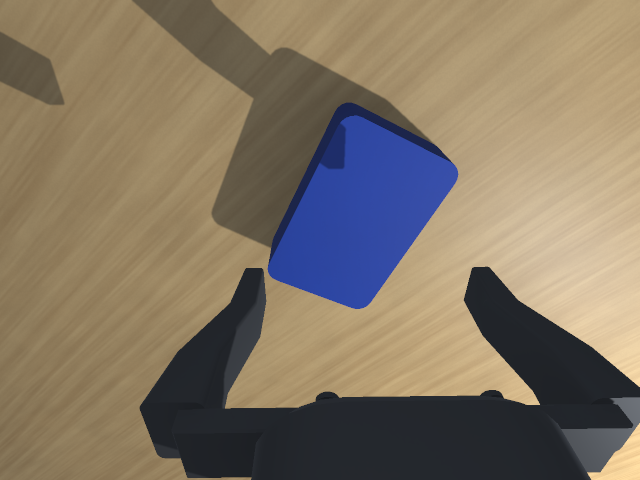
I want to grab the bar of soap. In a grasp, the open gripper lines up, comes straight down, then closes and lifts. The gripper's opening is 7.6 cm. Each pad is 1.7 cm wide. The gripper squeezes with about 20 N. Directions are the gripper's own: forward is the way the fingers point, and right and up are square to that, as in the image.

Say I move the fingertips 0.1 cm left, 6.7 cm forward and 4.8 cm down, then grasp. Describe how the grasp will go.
It slips out as the fingers close.
